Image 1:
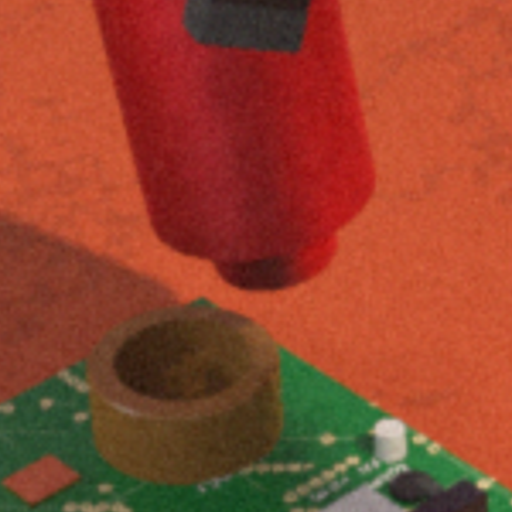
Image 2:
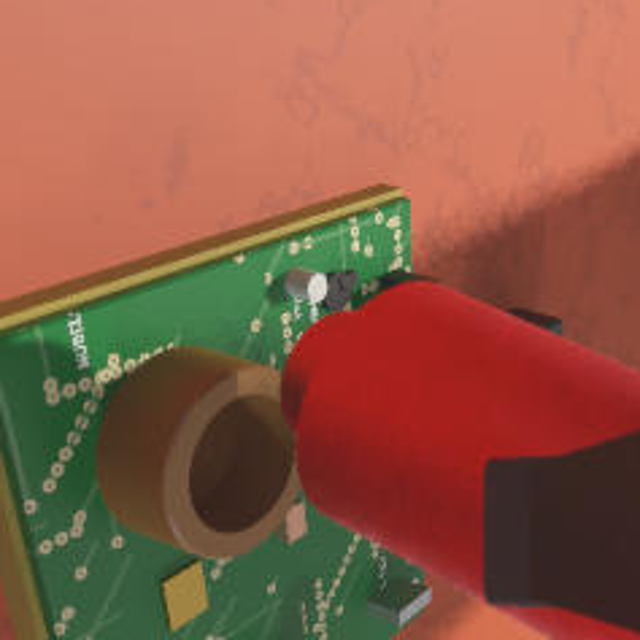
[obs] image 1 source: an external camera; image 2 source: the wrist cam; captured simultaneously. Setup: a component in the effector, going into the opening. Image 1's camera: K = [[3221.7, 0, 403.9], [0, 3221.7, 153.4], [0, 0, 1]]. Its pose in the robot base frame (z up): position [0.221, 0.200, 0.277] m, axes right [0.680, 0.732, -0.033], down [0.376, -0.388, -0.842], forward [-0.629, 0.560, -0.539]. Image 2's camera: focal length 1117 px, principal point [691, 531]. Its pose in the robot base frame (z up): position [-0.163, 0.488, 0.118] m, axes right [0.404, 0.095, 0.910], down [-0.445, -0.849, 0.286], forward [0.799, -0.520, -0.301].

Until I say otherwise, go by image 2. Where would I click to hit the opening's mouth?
[245, 464]
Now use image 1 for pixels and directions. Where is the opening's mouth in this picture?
[182, 359]
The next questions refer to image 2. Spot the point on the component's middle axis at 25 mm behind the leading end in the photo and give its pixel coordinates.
[490, 452]
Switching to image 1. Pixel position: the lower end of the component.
[276, 256]
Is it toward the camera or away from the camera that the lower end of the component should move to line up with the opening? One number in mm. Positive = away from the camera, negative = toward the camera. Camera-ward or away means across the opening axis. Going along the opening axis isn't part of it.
-5.6
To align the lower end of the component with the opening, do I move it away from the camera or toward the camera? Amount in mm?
Toward, 5.6 mm
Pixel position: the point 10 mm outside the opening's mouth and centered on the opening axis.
[177, 299]
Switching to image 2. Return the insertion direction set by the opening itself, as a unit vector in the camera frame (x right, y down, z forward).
[-0.91, -0.29, 0.30]
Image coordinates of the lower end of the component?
[330, 374]
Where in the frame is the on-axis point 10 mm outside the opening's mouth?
[306, 485]
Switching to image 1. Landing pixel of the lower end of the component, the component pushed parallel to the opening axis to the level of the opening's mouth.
[281, 327]
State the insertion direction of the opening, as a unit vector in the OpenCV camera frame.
[0.03, 0.84, 0.54]
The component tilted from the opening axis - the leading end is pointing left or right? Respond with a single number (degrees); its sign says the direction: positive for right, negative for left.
+8
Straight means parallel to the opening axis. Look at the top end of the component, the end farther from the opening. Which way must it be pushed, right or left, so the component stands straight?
Right
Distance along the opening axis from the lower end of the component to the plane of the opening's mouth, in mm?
11.8 mm
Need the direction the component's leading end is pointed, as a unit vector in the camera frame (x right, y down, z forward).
[0.17, 0.83, 0.53]
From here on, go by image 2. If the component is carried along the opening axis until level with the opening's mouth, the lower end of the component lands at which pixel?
[255, 352]
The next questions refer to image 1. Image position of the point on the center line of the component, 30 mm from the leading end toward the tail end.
[232, 70]
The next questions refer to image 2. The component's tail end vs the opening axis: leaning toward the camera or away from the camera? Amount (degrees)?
Toward, 2°
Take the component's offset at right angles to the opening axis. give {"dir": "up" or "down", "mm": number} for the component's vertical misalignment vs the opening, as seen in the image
{"dir": "up", "mm": 14.2}
